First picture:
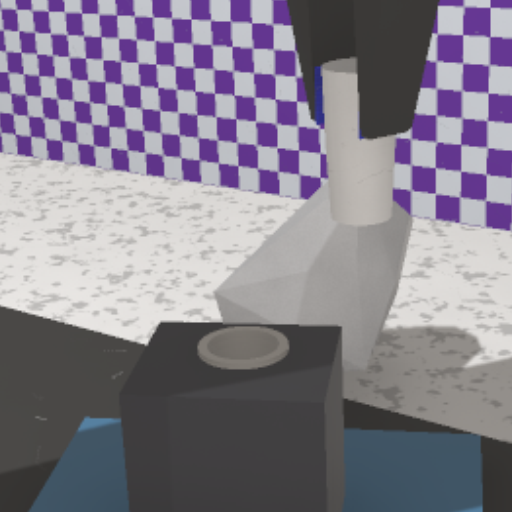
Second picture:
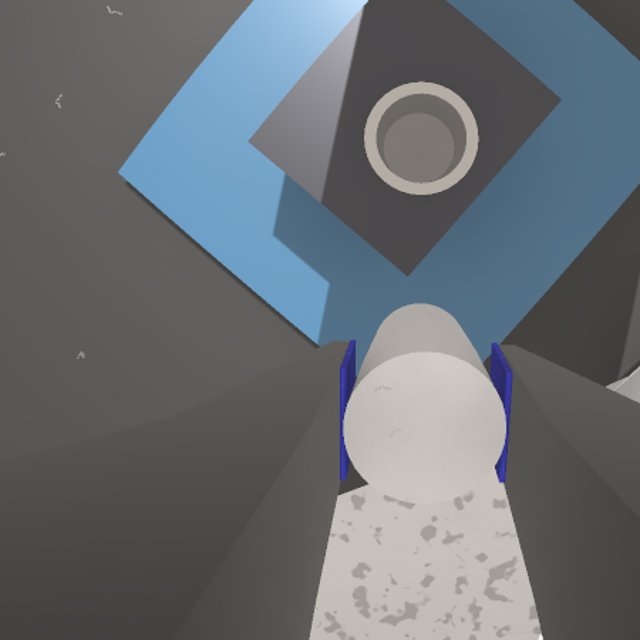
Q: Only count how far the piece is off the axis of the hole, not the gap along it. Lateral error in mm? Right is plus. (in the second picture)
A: -0.6 mm
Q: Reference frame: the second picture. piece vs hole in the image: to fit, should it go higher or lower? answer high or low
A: high
